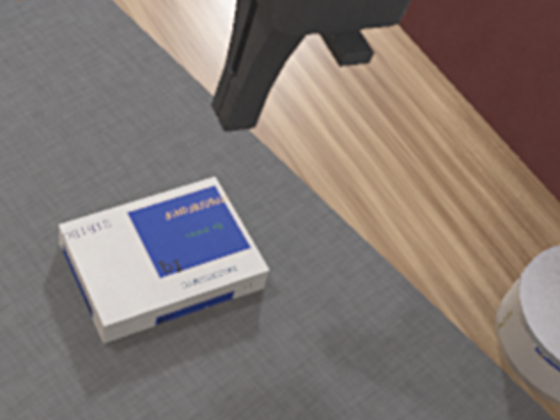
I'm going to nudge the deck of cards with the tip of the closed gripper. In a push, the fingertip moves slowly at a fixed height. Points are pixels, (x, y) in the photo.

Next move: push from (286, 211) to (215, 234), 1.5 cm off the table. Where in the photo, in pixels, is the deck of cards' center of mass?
(161, 256)

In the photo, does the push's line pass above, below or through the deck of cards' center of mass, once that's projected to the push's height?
Through it

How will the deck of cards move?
It slides along with almost no turn.
